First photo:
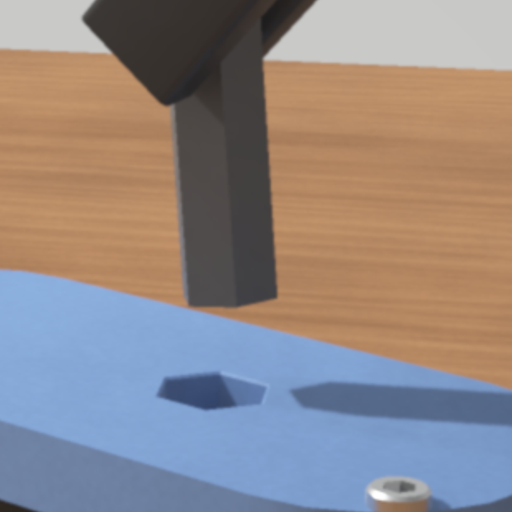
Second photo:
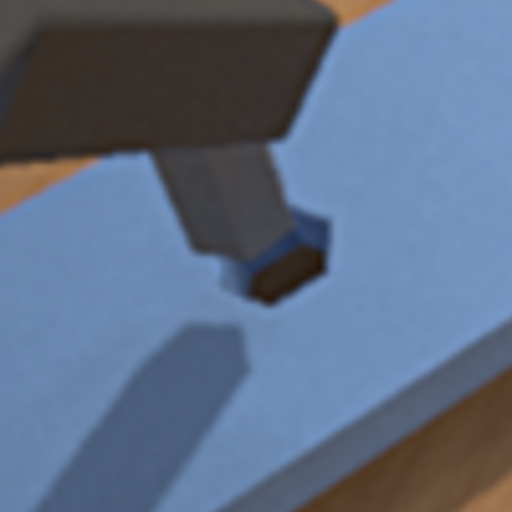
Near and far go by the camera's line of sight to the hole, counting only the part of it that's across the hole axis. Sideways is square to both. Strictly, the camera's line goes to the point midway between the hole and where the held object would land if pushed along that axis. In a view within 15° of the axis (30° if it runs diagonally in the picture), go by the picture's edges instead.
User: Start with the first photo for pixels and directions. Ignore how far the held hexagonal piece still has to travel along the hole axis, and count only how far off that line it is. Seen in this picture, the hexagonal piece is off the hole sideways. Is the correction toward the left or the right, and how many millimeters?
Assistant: Toward the left, 1.1 mm
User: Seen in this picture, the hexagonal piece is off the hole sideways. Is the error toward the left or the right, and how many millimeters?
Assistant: Toward the right, 1.1 mm
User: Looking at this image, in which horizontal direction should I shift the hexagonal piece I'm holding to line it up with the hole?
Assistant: To the left.
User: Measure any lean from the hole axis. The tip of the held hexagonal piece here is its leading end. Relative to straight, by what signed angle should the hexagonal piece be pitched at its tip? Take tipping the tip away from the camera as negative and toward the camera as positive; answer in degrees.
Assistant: -4°
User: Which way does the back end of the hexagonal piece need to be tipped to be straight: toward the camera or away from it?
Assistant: The back end needs to be tipped toward the camera.
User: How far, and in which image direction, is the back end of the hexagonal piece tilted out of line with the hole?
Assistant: 5° to the left
